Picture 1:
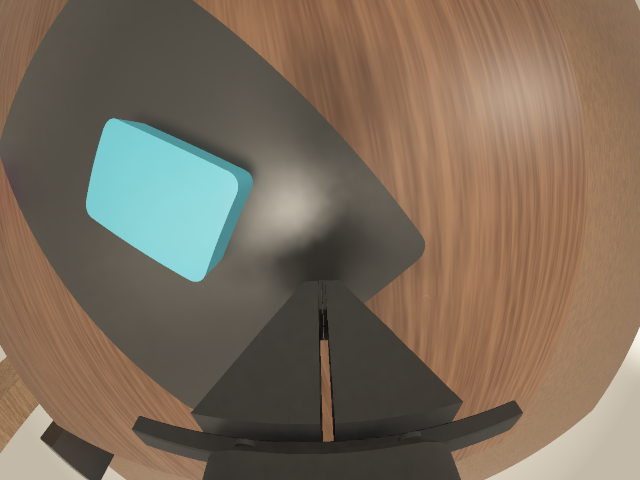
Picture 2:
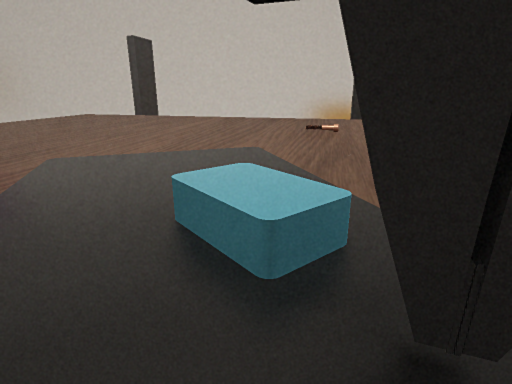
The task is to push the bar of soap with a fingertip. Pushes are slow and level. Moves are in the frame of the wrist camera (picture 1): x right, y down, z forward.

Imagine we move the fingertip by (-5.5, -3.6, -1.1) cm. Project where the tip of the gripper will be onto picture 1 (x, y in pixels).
(203, 218)

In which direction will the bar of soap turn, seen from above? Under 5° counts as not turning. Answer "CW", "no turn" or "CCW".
no turn

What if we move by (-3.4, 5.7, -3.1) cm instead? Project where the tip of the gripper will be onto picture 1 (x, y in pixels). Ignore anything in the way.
(247, 427)

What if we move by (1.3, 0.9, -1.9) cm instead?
(353, 324)

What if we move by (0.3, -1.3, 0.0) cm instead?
(329, 267)
